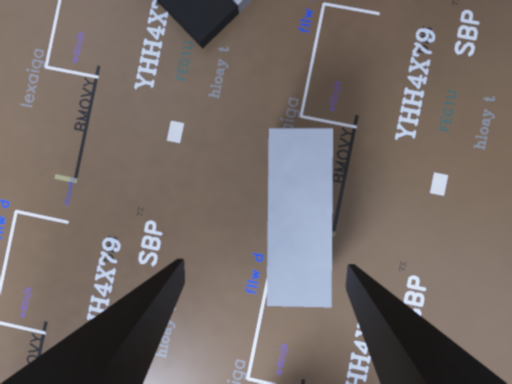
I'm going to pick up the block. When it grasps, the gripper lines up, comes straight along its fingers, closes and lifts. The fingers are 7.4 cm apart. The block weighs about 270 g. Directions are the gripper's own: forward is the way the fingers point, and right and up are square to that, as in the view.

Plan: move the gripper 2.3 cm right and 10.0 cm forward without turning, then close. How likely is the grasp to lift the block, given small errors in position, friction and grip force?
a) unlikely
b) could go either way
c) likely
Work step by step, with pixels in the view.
Open fingertips: (247, 207) and (344, 209)
Their height above the table: 3.4 cm
Way in: clear.
The fingers overlap it by 2.3 cm from their tips.
Width at the pads: 4.4 cm
Once gripped, the pads press on it head-on.
Weight: about 270 g
Center of mass: (296, 214)
The pads can hold that.
Answer: c

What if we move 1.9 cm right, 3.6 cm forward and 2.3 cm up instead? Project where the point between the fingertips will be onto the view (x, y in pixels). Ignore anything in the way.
(301, 203)

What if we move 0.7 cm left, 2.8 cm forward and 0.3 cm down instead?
(251, 251)

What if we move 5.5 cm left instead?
(146, 269)

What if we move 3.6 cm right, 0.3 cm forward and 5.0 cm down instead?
(333, 362)
